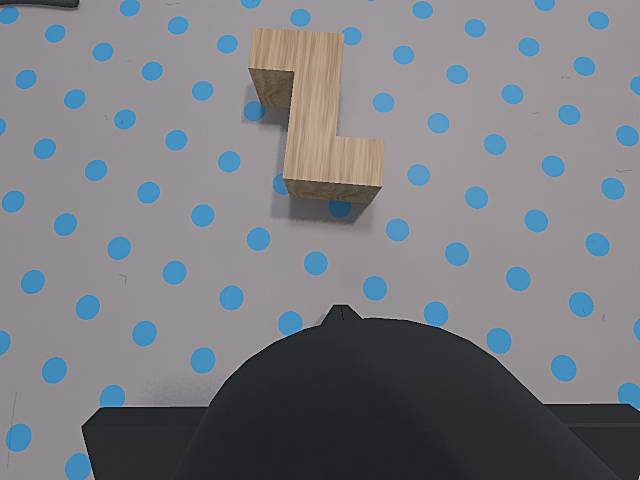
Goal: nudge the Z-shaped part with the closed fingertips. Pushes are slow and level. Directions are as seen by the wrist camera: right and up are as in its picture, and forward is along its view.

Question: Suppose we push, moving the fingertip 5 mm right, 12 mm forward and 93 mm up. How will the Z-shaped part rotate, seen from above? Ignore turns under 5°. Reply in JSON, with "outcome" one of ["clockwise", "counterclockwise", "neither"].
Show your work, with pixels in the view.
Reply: The push goes from (340, 310) to (347, 148).
In the view, it goes mostly up.
The center of mass is at (315, 120).
The push's line passes right of the center of mass.
Pushing up, right of the center of mass, turns it counterclockwise.
Answer: {"outcome": "counterclockwise"}
